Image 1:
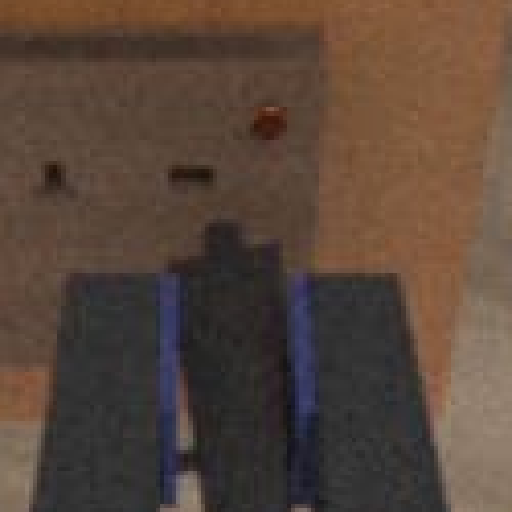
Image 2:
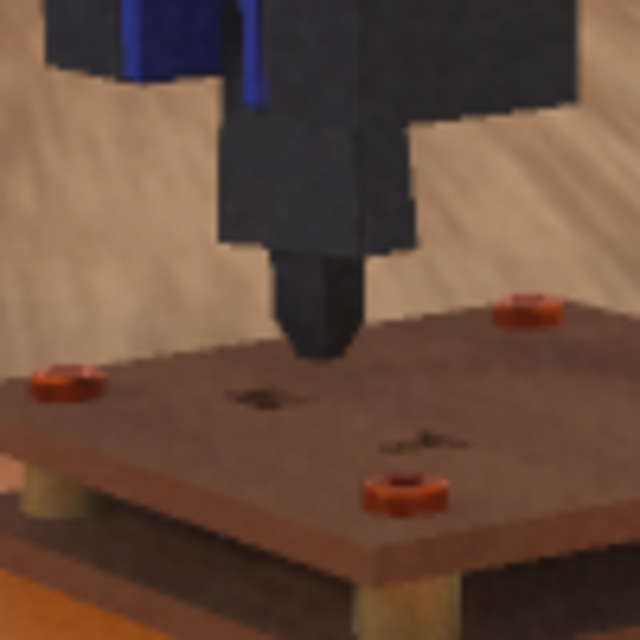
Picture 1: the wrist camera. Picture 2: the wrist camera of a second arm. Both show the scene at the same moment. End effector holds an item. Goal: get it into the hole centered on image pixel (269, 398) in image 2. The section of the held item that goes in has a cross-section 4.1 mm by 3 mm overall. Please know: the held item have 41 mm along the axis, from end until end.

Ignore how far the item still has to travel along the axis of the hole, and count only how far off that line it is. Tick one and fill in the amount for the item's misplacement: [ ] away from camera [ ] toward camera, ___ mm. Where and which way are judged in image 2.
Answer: Away from camera, 6 mm

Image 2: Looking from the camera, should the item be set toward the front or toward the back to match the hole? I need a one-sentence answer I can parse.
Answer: It should be set toward the front.

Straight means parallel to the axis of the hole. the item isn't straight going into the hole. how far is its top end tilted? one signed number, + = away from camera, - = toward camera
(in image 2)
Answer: +3°

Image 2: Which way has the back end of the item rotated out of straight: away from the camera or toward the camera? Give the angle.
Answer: Away from the camera, 3°

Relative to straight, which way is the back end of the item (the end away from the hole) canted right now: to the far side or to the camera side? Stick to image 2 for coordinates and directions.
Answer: Far side

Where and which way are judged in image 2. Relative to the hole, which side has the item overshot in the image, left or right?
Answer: Right

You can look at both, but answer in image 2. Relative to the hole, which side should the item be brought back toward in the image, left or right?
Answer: Left

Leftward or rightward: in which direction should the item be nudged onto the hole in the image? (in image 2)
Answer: Leftward
